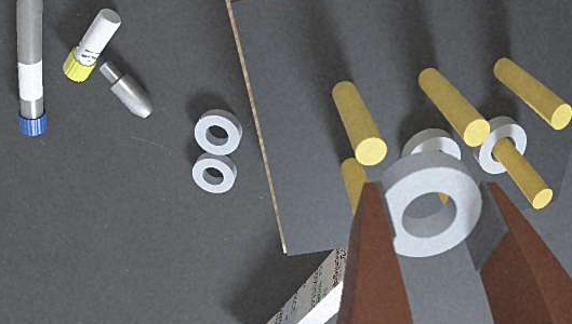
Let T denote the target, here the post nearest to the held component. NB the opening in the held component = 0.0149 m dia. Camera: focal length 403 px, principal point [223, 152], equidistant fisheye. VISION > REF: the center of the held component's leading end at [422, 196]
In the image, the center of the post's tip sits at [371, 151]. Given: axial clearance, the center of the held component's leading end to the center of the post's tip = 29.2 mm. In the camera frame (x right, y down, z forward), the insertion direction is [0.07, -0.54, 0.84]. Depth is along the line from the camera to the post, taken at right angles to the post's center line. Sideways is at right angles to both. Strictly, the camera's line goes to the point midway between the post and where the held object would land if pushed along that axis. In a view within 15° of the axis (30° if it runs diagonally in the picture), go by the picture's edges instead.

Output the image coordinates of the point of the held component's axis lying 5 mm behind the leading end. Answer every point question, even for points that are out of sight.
[427, 208]

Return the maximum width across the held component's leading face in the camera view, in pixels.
104 px

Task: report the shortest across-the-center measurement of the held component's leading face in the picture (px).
82 px

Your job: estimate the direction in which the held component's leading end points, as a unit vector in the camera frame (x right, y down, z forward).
[0.19, -0.50, 0.85]

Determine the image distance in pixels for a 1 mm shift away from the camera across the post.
2.5

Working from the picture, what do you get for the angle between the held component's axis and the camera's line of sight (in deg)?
39 degrees

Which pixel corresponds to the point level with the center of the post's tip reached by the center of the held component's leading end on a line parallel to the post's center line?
[393, 140]

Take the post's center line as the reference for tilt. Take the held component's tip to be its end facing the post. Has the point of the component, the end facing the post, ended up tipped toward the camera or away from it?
Away from it

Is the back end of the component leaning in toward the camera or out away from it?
toward

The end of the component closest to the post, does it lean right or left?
It leans right.

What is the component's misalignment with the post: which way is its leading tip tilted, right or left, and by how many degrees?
Right, 4 degrees

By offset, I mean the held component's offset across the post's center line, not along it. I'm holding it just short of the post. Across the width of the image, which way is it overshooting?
To the right.
